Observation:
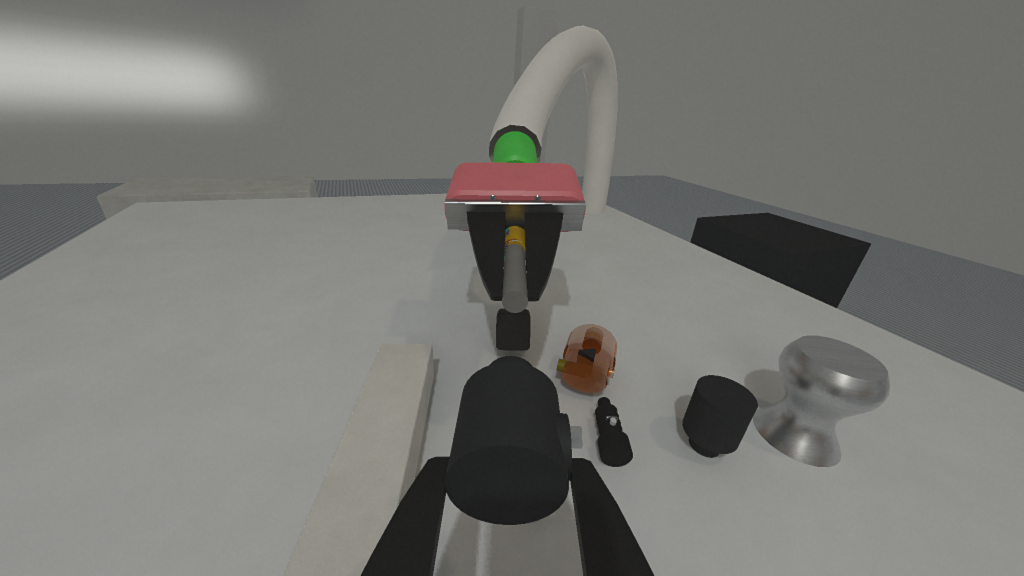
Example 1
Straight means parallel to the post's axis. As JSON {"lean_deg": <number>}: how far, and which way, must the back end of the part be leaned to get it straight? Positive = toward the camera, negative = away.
{"lean_deg": -3}
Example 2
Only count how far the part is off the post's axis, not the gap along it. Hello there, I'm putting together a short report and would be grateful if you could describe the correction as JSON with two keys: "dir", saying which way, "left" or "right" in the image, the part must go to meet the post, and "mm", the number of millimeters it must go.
{"dir": "right", "mm": 2.0}
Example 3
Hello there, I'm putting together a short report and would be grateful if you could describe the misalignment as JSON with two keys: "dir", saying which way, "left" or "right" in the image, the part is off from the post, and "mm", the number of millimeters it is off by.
{"dir": "left", "mm": 2.0}
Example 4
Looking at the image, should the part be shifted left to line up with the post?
No
